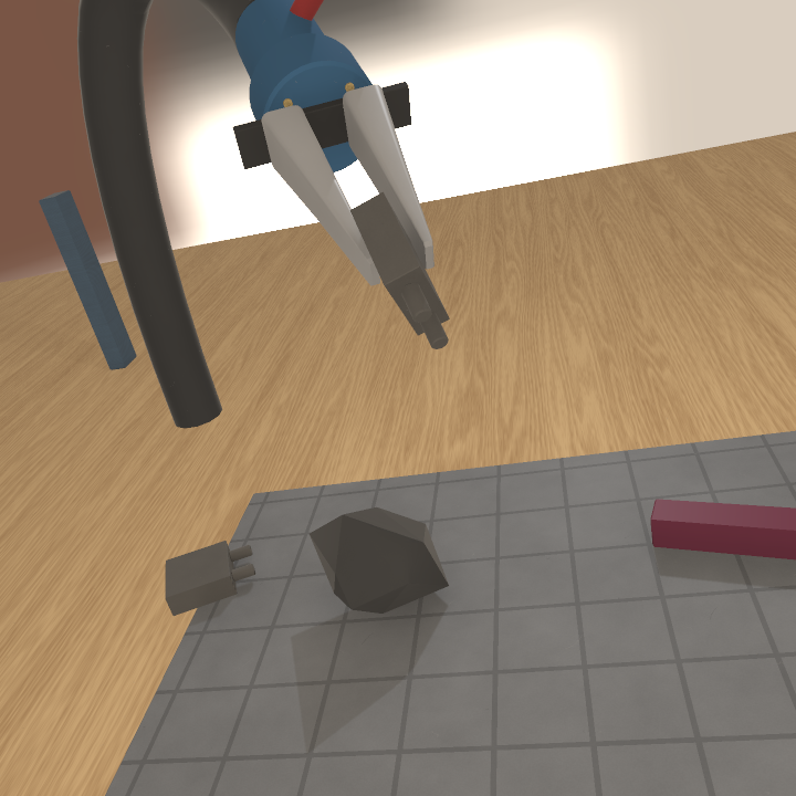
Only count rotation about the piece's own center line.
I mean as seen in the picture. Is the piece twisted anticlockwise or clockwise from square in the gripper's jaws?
anticlockwise
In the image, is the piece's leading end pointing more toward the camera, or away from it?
toward
